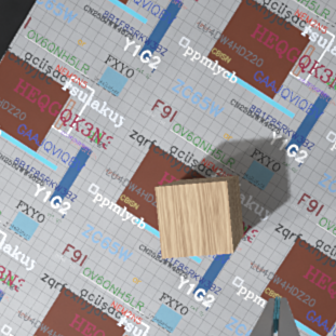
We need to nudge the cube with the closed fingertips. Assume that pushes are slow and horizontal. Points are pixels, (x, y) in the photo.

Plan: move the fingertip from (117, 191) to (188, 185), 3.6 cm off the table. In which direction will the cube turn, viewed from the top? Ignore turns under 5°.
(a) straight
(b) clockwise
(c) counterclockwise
b
